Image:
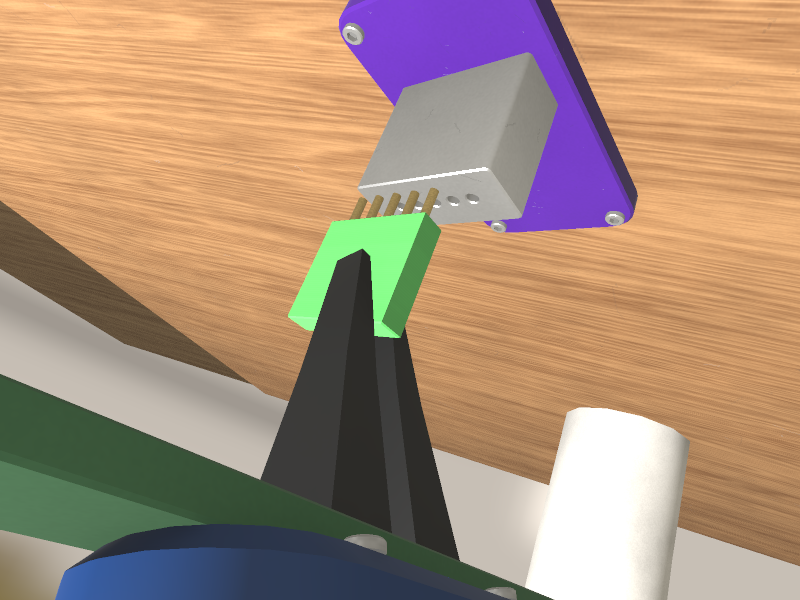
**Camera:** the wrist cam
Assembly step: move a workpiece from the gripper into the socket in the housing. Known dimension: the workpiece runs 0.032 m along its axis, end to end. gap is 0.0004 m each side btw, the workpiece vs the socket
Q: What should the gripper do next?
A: Move the workpiece 8.4 mm right and 4.6 mm to the far side. Then push it straight in.
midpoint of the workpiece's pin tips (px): [396, 195]
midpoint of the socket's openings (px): [434, 202]
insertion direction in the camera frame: [0.34, -0.87, 0.37]
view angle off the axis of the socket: 58°
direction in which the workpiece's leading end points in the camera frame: [0.34, -0.87, 0.37]
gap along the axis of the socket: 4.8 mm
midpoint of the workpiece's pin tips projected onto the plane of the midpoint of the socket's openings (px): [404, 177]
